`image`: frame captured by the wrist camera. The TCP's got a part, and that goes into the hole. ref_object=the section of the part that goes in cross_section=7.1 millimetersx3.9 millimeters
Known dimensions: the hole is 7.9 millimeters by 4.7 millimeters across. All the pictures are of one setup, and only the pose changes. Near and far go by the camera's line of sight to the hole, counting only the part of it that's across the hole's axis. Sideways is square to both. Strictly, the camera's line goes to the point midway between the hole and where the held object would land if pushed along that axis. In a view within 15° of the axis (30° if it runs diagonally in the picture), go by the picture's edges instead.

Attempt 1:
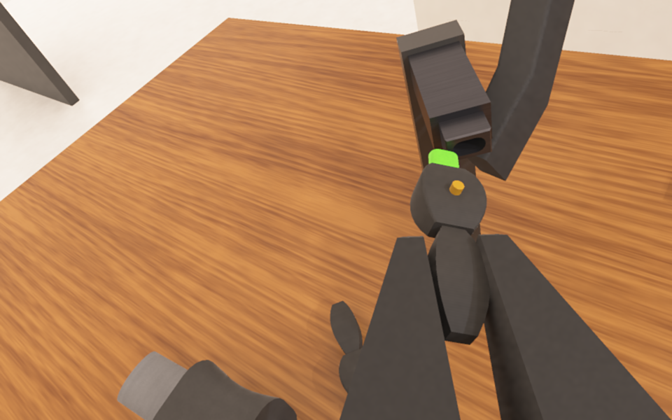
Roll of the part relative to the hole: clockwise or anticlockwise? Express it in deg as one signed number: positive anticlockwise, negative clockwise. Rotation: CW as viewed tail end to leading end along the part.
-26
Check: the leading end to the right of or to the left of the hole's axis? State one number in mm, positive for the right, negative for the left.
-6
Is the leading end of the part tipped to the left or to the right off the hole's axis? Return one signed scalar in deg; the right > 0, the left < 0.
9
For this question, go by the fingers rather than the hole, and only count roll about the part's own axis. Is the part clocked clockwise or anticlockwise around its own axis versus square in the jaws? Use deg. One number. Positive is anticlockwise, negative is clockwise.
-14
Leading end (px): (442, 156)
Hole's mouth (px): (469, 146)

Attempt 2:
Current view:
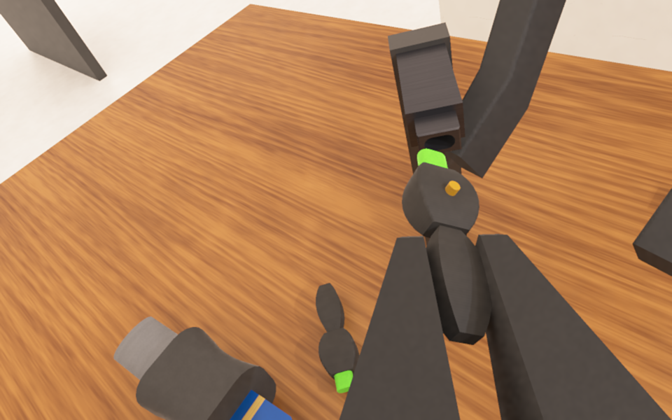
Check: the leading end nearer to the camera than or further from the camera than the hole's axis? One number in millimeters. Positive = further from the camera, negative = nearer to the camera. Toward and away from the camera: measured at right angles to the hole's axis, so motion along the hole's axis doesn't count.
-4
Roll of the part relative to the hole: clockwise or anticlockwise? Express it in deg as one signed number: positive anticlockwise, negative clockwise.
-34
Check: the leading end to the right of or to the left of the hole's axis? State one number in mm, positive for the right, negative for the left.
-3
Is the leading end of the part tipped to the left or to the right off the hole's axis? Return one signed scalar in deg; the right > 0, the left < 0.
0
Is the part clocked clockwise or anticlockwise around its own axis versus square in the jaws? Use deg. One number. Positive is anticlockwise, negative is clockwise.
-22
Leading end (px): (430, 156)
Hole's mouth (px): (439, 143)

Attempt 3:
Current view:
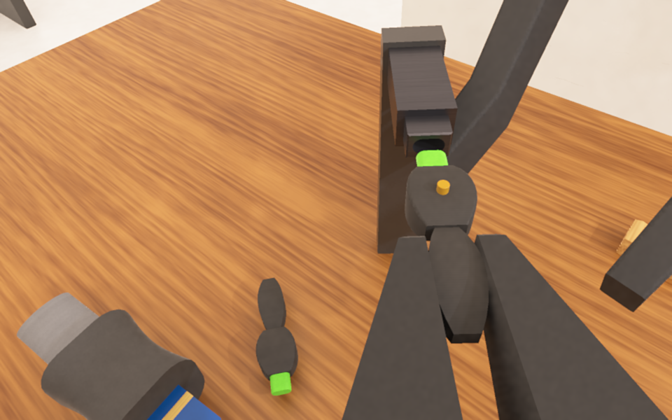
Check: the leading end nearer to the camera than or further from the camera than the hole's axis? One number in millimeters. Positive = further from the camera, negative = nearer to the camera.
0
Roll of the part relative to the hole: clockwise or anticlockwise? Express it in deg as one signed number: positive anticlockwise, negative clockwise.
0
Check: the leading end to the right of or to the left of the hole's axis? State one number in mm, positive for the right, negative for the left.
0
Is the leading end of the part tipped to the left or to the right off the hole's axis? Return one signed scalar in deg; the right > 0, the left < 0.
0
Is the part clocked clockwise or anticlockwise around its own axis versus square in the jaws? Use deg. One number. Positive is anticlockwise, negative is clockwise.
0
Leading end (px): (430, 156)
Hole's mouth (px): (428, 146)

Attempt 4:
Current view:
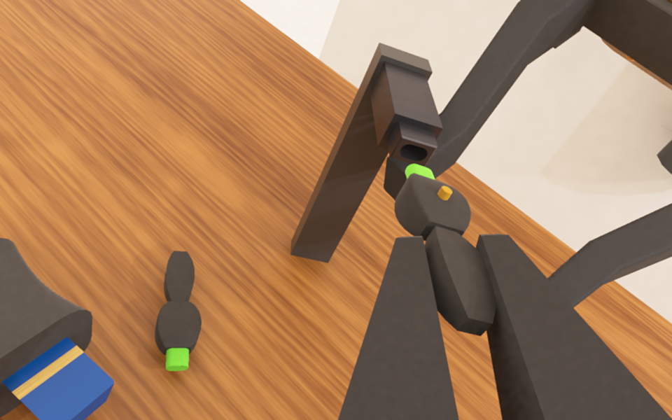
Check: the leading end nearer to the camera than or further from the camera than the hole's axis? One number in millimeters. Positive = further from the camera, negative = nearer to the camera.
-4
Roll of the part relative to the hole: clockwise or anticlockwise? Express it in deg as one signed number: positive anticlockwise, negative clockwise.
-3
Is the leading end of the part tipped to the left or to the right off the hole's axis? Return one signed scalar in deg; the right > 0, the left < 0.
-4
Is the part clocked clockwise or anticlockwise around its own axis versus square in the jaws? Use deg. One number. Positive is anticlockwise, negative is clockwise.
-26
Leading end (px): (418, 172)
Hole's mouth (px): (413, 152)

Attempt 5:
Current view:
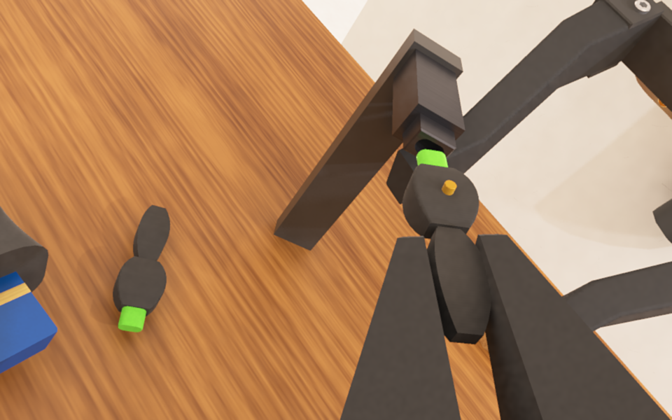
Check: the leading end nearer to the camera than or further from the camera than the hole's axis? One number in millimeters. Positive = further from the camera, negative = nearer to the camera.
-2
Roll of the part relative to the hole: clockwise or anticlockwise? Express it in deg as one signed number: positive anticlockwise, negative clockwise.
18
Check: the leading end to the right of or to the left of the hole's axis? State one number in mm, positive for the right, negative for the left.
0
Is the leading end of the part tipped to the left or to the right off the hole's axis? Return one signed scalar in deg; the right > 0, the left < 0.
-5
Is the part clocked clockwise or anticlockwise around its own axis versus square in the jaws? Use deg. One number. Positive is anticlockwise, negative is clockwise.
-14
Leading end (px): (430, 156)
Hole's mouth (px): (429, 149)

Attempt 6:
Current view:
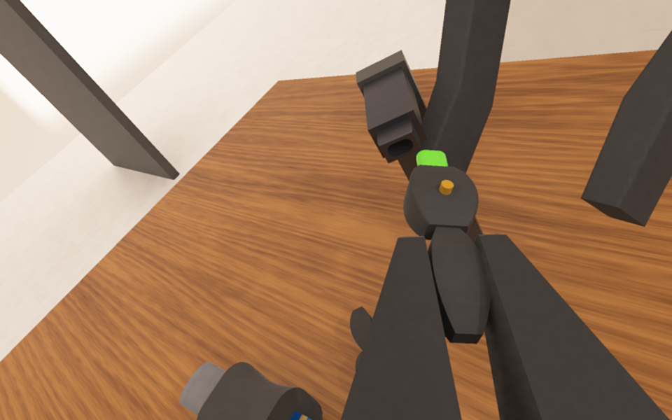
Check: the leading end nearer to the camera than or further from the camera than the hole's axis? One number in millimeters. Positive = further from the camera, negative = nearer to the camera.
-10
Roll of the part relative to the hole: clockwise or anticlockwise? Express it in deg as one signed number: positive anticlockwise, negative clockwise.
-32
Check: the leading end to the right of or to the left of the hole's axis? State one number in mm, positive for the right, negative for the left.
7
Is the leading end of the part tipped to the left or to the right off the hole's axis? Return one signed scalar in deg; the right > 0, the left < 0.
3
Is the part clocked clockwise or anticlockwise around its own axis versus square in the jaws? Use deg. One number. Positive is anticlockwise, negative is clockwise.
-8
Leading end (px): (430, 156)
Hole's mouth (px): (400, 147)

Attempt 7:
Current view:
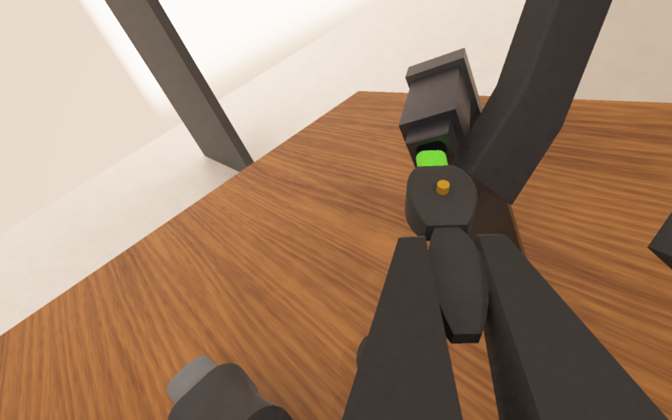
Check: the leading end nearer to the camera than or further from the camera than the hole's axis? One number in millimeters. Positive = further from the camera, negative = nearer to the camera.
0
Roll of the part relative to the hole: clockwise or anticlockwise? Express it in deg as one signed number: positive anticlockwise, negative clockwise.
-23
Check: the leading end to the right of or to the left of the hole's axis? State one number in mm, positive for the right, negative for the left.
0
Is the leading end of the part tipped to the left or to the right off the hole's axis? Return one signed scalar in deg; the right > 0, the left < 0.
-13
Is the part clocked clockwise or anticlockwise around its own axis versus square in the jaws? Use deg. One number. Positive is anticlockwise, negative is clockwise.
0
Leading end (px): (430, 156)
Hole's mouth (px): (431, 150)

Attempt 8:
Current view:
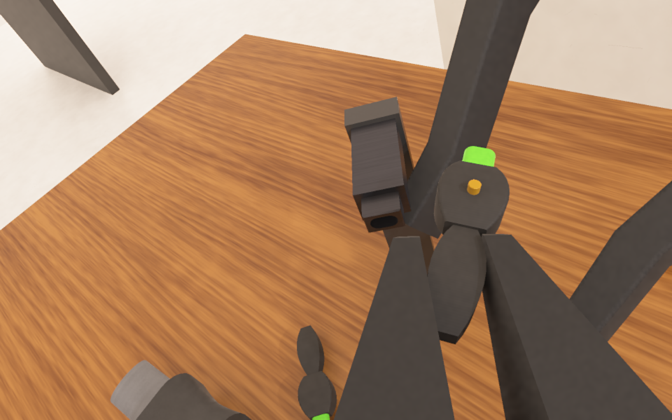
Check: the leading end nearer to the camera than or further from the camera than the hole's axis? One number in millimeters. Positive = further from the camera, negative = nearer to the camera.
-21
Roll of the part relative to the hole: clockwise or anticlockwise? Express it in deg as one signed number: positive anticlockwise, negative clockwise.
-14
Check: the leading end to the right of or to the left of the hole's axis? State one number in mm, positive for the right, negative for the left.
27
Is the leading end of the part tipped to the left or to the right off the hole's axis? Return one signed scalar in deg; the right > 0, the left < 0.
19
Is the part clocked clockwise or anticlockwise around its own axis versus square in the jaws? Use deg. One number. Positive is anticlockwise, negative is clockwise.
1
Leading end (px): (480, 153)
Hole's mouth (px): (384, 222)
